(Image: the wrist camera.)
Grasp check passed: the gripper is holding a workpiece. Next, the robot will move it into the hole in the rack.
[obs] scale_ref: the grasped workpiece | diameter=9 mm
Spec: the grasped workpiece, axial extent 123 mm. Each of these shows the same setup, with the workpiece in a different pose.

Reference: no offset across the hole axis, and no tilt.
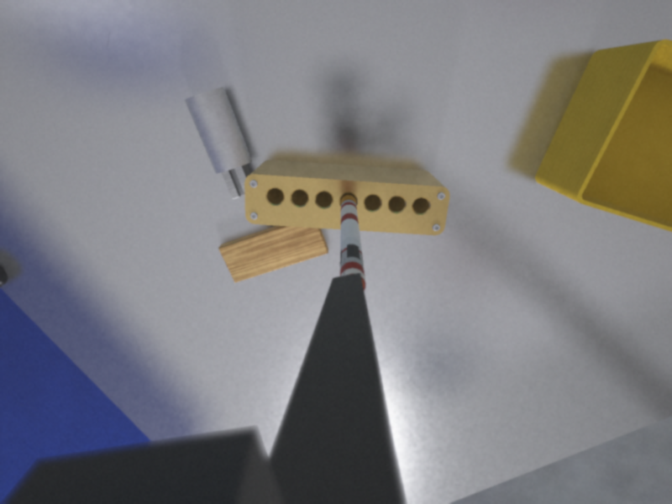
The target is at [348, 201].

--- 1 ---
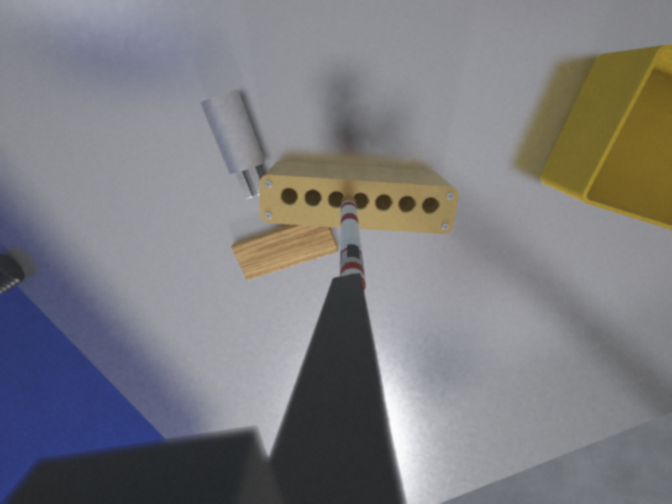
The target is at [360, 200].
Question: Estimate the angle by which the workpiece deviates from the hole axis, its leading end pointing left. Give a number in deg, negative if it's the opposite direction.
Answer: 0
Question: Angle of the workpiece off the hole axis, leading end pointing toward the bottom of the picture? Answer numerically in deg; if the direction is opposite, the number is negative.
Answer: 0
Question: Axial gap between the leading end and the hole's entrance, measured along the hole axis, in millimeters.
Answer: Unclear when looking along the axis: probably 0 to 21 mm. A look from the side would settle it.

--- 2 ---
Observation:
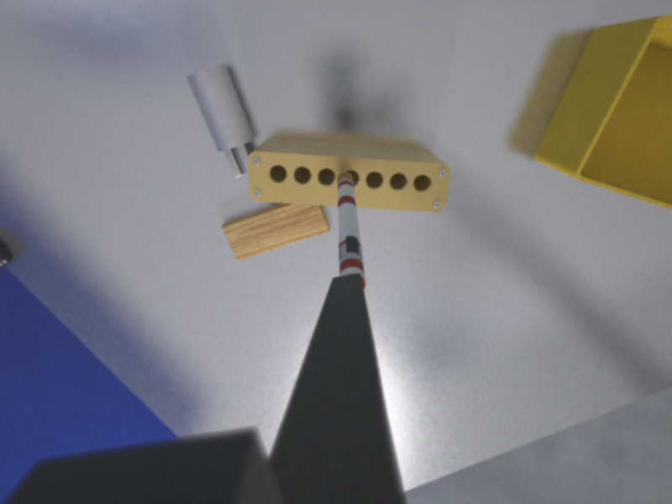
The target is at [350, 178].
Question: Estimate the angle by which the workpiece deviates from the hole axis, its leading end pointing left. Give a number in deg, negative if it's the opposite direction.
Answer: 1
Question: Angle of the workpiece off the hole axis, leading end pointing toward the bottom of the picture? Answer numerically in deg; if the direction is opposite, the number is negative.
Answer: -5
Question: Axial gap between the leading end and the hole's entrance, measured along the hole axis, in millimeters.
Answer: Unclear when looking along the axis: probably 0 to 22 mm. A look from the side would settle it.

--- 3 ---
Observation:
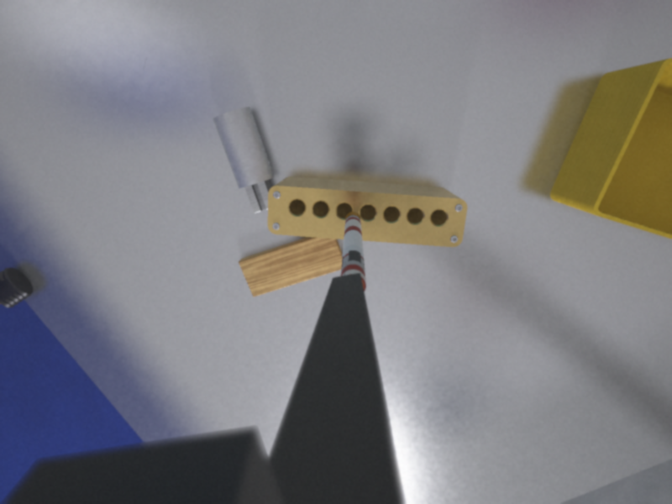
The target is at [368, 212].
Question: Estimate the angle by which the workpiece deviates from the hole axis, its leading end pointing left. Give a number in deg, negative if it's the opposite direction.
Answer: 0
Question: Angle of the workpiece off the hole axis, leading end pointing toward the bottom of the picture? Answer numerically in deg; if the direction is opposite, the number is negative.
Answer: 0
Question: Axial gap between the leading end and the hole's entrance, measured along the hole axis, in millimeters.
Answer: Unclear when looking along the axis: probably 0 to 19 mm. A look from the side would settle it.

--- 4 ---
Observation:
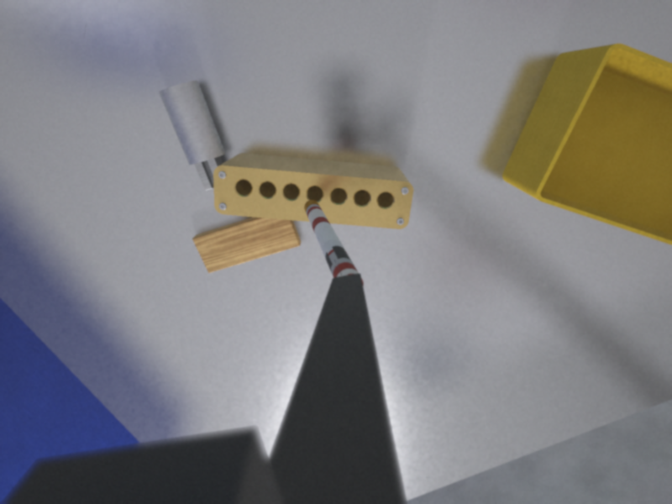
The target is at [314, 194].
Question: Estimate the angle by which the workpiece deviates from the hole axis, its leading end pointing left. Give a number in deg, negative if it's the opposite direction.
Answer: 11
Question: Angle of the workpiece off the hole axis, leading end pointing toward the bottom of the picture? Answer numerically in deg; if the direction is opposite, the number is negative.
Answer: 1
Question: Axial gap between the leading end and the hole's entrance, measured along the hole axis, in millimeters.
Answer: Unclear when looking along the axis: probably 0 to 24 mm. A look from the side would settle it.

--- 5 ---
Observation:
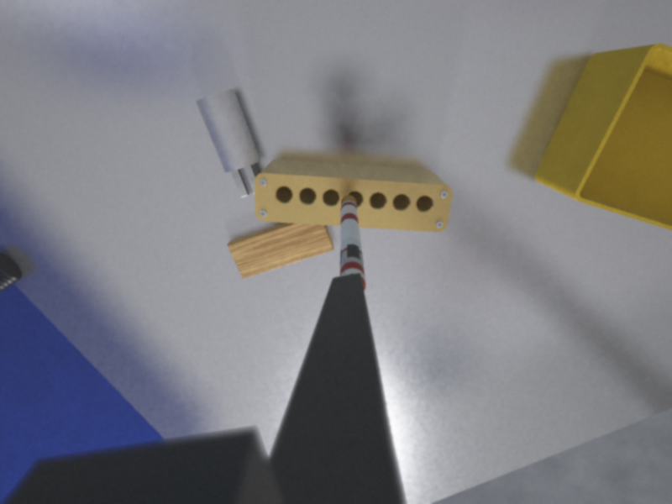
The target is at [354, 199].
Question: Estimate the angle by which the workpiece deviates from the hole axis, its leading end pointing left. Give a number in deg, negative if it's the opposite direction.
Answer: 0
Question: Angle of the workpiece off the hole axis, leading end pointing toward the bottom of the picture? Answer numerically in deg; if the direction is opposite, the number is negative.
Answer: 0
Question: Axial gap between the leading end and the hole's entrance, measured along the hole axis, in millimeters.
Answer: Unclear when looking along the axis: probably 0 to 23 mm. A look from the side would settle it.

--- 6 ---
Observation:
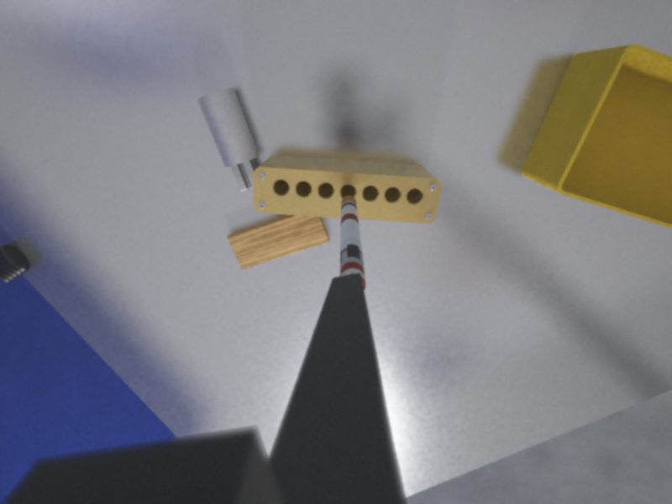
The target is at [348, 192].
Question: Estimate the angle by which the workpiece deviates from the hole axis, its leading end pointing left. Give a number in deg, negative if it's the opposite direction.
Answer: 0
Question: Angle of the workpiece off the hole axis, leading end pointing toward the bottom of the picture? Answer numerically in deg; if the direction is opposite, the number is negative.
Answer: 0
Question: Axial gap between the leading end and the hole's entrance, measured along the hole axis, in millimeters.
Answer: Unclear when looking along the axis: probably 11 to 39 mm. A look from the side would settle it.

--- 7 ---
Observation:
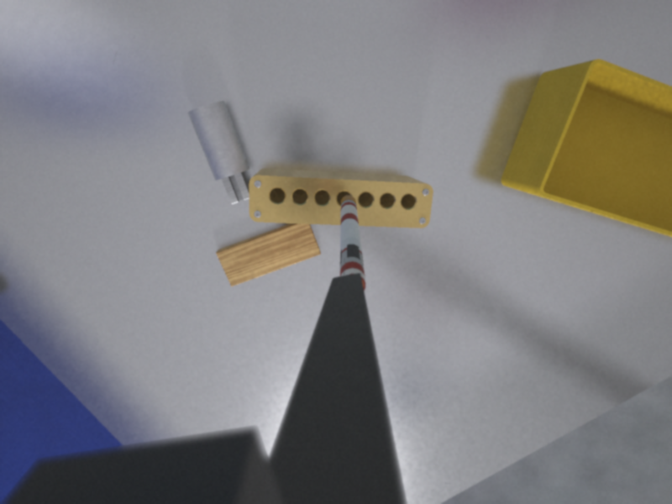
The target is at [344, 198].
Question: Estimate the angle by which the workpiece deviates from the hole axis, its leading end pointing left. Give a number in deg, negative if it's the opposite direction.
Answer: -6
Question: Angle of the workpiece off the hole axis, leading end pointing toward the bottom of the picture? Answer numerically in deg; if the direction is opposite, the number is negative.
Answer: -5
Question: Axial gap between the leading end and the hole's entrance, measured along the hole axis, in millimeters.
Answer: Unclear when looking along the axis: probably 13 to 42 mm. A look from the side would settle it.
